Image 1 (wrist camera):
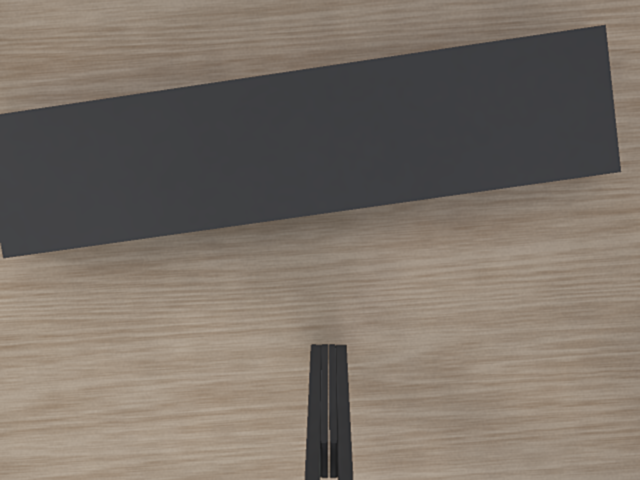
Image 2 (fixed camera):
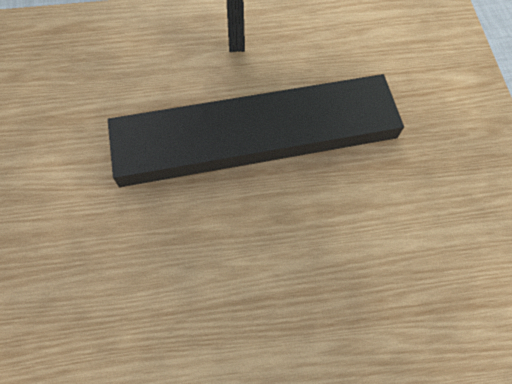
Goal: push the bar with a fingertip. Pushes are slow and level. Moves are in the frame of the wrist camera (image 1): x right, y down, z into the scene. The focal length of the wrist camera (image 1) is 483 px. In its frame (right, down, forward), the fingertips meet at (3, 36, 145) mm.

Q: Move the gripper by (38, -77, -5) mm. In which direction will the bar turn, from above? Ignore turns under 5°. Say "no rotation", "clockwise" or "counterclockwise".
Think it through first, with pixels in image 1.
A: The push goes from (328, 361) to (459, 99).
In image 1, it goes mostly up.
The center of mass is at (298, 147).
The push's line passes right of the center of mass.
Pushing up, right of the center of mass, turns it counterclockwise.
Answer: counterclockwise
